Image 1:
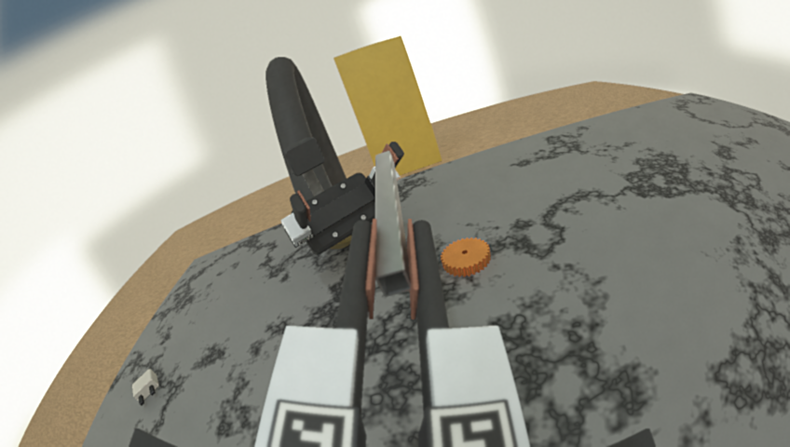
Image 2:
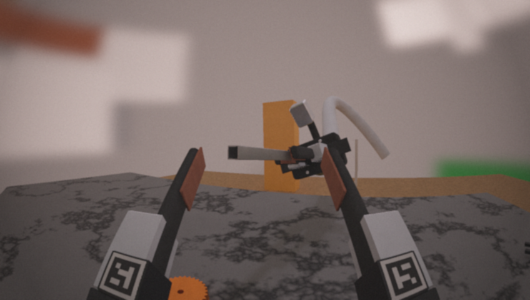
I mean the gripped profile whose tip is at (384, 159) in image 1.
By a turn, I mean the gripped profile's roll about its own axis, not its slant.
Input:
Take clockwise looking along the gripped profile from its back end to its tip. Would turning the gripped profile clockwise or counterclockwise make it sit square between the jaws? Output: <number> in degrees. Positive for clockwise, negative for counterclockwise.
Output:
19
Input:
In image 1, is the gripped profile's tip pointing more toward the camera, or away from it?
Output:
away
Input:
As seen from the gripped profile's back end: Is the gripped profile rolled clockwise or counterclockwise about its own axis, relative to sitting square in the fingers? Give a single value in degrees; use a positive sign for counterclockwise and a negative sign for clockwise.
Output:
19
